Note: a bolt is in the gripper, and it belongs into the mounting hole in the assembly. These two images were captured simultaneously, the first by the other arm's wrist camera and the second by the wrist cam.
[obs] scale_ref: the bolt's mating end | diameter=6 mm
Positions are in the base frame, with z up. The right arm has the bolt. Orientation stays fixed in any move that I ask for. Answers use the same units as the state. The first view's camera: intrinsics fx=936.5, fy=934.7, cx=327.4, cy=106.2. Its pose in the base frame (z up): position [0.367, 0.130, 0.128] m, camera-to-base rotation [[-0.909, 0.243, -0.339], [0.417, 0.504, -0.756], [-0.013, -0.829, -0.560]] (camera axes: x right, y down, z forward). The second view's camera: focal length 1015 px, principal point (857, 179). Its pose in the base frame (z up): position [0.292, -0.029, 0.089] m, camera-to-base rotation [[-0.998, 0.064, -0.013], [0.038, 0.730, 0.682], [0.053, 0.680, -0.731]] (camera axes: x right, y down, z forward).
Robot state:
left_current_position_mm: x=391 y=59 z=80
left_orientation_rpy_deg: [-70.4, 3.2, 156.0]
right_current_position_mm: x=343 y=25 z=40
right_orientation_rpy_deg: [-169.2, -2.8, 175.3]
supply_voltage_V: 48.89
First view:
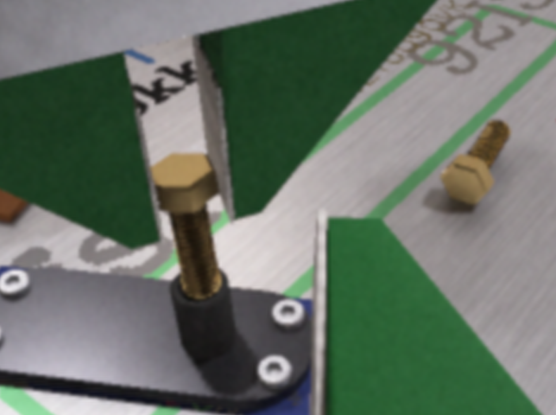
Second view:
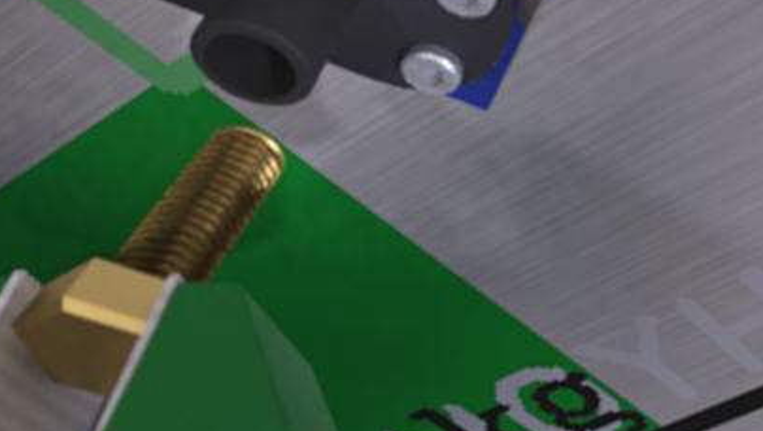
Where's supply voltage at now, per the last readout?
48.89 V

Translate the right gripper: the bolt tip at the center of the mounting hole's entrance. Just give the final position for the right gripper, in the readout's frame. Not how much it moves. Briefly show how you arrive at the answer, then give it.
Now at x=343 y=25 z=40
Move by x=-1 y=-5 z=-5
x: 343 - 1 = 342
y: 25 - 5 = 20
z: 40 - 5 = 35
=> x=342 y=20 z=35
